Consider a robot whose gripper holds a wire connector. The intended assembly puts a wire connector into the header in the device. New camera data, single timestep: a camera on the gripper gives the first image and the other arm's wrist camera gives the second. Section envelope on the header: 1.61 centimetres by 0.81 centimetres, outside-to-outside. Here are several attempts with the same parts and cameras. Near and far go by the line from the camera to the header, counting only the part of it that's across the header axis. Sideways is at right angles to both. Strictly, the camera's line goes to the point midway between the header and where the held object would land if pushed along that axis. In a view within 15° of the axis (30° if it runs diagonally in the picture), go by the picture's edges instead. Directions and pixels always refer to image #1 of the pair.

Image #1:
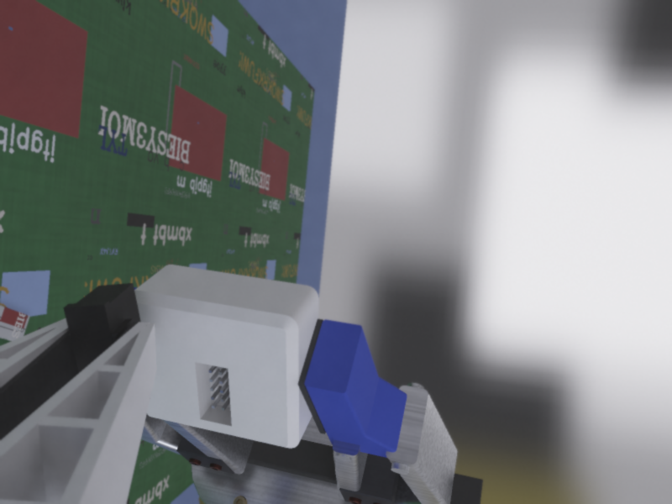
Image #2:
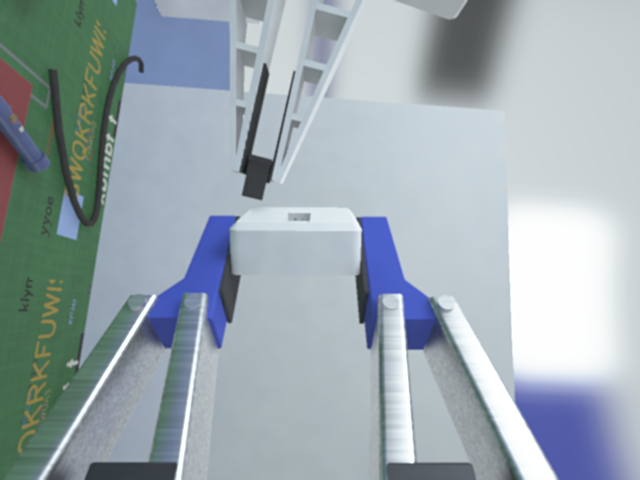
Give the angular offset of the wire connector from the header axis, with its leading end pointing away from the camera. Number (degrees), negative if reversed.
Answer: 15
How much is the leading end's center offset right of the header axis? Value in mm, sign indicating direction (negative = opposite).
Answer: -26.1
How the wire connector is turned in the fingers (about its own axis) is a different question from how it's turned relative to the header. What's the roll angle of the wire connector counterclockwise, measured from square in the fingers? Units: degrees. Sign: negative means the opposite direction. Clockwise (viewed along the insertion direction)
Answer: 8

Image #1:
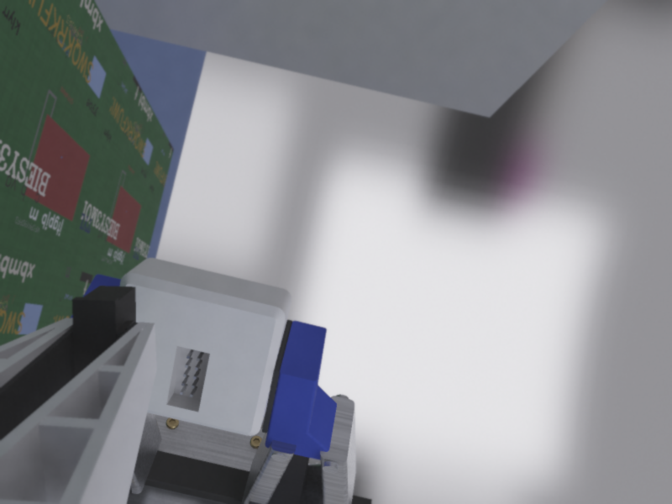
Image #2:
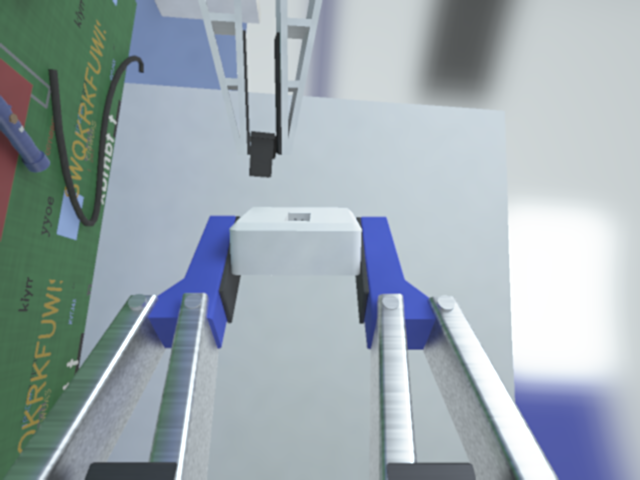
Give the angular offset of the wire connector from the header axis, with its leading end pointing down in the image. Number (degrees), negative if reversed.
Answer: 4
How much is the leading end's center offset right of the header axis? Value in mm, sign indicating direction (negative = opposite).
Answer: -10.6
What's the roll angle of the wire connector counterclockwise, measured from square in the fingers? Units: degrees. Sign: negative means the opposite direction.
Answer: 0
